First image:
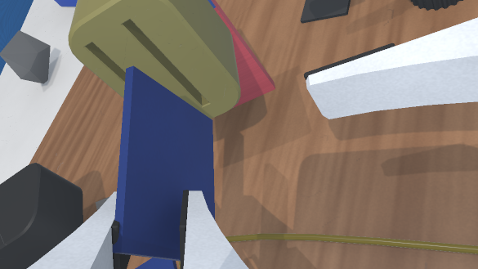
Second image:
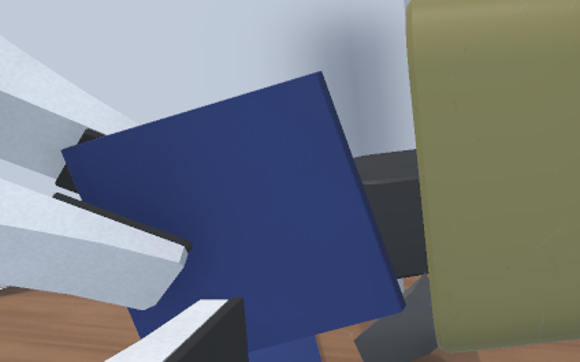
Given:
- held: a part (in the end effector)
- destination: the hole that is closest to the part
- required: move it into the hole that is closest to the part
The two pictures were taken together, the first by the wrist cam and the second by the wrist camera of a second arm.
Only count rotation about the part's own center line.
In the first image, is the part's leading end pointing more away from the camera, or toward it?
away
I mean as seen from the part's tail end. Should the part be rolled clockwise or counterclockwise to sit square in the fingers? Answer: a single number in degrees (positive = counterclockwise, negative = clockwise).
-31
